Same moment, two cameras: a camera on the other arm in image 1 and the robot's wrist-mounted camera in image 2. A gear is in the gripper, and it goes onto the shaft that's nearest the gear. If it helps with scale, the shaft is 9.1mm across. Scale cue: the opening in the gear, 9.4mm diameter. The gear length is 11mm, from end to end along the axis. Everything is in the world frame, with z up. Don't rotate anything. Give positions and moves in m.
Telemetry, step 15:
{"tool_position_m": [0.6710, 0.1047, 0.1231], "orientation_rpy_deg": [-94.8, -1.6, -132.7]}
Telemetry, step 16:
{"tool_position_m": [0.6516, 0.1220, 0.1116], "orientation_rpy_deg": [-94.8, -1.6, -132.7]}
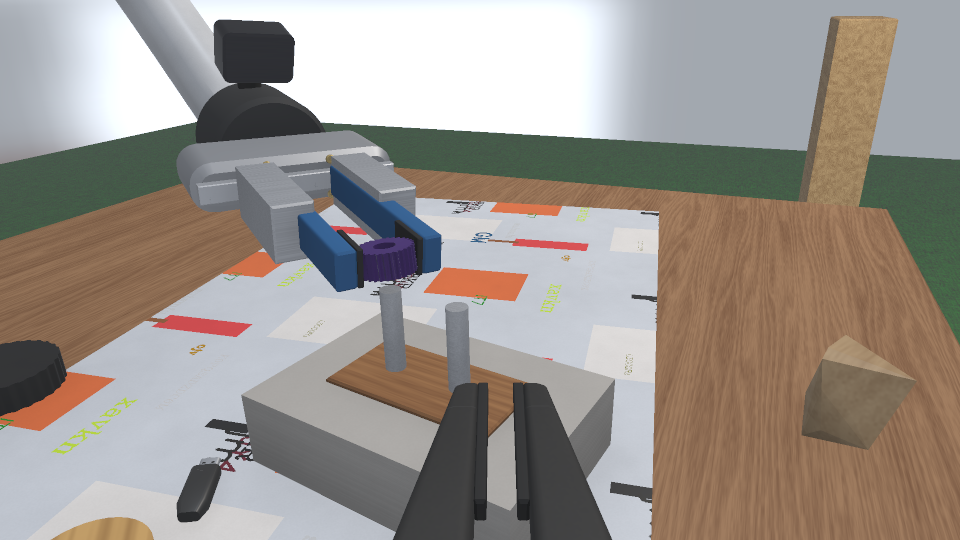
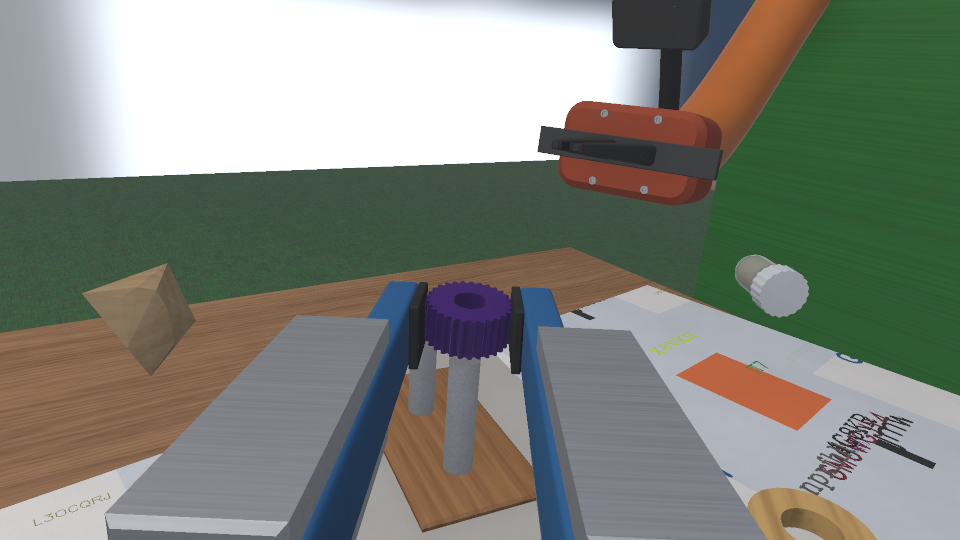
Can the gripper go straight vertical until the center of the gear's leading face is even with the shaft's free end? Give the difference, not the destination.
[0.0000, 0.0000, -0.0076]
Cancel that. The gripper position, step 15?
[0.6710, 0.1047, 0.1231]
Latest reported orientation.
[-94.8, -1.6, -132.7]
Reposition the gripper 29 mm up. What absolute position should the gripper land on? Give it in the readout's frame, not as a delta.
[0.6516, 0.1220, 0.1406]
